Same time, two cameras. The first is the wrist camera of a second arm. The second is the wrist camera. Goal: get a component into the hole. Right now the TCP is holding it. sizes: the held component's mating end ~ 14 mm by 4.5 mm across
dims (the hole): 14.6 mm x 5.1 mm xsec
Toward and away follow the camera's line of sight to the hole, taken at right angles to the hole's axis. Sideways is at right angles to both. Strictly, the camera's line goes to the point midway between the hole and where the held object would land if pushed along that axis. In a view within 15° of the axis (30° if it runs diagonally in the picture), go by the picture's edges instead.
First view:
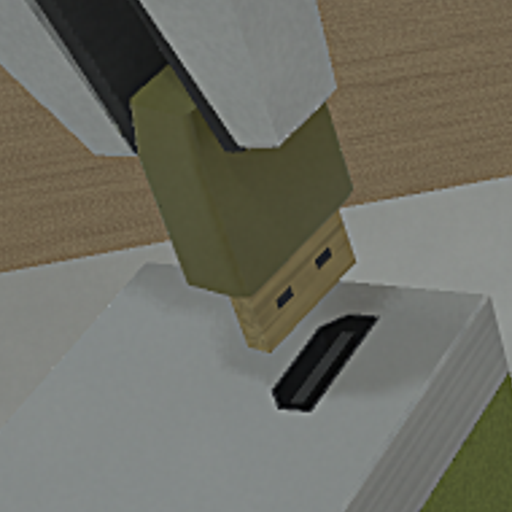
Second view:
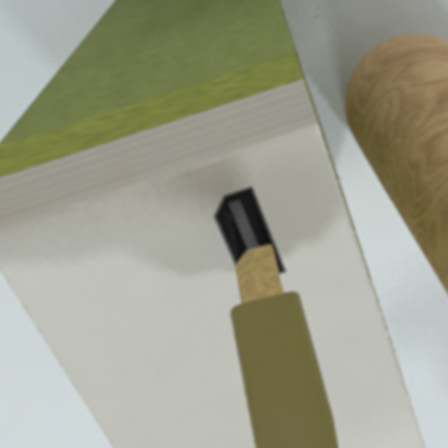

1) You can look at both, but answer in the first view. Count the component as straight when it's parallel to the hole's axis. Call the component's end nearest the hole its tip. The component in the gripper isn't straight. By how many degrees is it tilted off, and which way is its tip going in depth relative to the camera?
4°, tip away from the camera
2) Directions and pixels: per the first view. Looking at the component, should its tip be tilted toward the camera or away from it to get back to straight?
toward
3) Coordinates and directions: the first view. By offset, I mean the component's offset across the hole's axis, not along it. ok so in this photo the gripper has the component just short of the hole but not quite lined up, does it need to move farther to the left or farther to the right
farther to the right
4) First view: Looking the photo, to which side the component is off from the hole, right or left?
Left
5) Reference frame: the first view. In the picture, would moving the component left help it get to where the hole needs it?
No
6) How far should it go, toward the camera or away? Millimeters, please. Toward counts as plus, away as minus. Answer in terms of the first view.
-1 mm
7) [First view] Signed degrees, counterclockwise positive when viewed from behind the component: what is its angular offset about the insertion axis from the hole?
-10
